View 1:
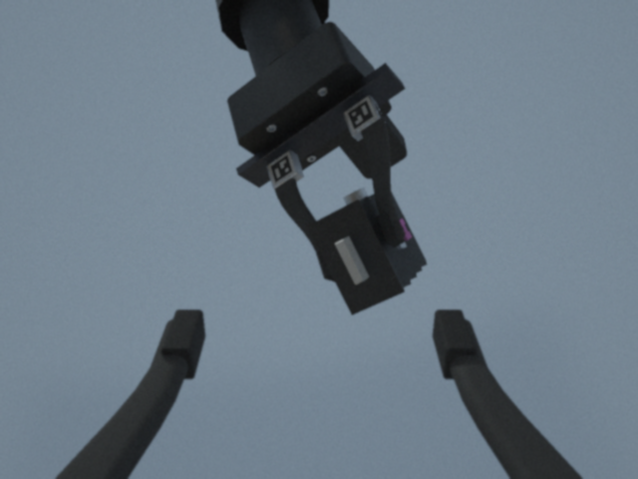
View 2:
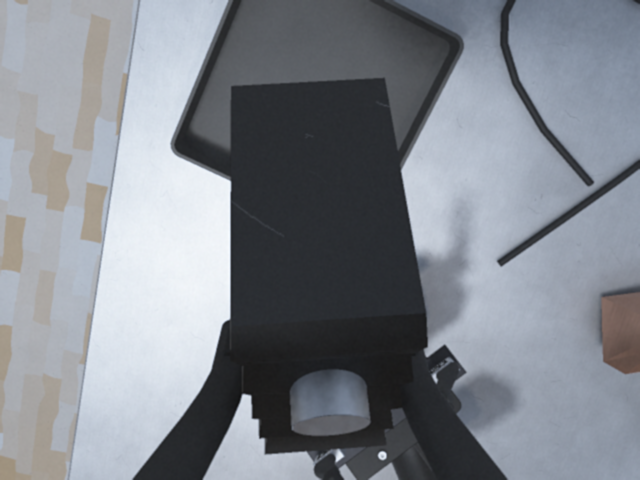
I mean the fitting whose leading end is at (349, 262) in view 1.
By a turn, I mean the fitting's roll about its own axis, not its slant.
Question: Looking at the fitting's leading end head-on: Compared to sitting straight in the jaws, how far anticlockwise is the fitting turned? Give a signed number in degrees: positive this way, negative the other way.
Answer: -4.2
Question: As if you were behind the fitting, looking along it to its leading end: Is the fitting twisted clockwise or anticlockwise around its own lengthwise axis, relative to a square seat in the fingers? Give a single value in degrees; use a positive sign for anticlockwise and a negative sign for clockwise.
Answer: 4.2
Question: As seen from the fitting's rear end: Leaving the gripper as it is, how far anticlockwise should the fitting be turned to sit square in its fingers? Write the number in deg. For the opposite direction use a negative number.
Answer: -4.2
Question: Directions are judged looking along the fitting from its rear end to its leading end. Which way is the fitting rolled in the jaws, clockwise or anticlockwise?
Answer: Anticlockwise
